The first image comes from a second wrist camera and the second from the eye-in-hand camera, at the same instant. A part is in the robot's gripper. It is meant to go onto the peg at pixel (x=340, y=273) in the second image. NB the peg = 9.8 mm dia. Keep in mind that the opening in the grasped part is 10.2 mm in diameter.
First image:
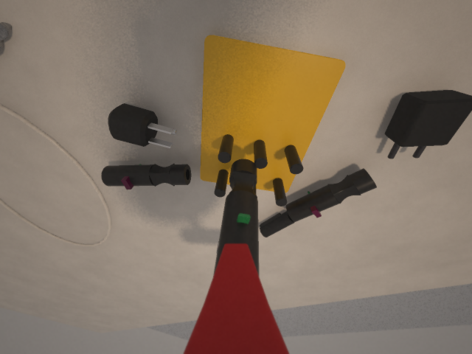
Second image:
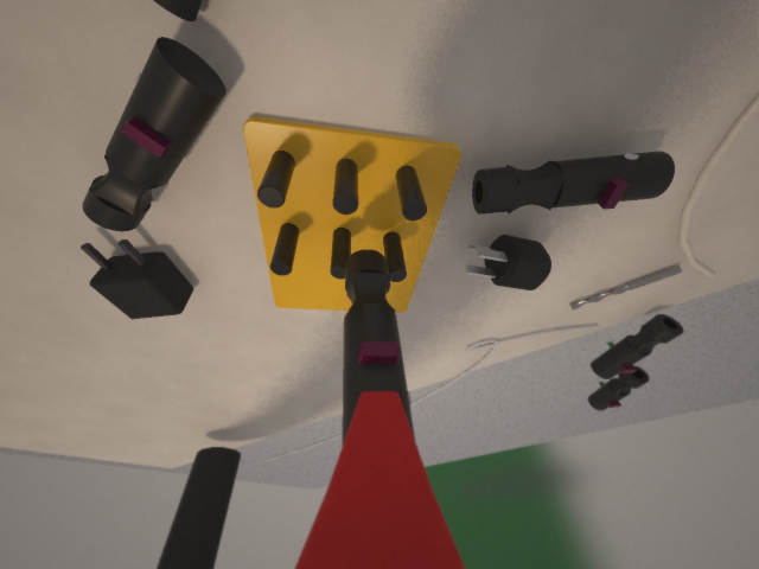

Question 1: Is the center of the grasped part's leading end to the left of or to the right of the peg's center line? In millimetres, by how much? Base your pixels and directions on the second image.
12.0 mm right
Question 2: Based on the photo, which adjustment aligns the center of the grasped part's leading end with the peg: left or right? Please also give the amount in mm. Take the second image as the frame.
12.0 mm left
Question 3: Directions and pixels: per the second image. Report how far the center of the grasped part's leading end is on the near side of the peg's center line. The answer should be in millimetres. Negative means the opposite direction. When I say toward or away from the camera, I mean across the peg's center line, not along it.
5.5
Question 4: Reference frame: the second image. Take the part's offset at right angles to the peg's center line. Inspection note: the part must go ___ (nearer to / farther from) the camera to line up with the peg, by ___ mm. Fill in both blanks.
Farther from, 5.5 mm
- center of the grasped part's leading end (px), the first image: (243, 169)
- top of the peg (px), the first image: (260, 164)
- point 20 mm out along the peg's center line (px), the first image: (262, 181)
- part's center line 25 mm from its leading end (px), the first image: (242, 193)
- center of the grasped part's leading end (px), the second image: (366, 265)
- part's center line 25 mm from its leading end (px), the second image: (369, 306)
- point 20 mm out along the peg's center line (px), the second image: (339, 306)
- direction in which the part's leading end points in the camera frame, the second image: [-0.08, -0.70, 0.71]
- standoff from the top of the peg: 0.6 mm
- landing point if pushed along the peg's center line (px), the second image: (366, 264)
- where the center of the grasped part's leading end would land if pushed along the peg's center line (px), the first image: (243, 168)
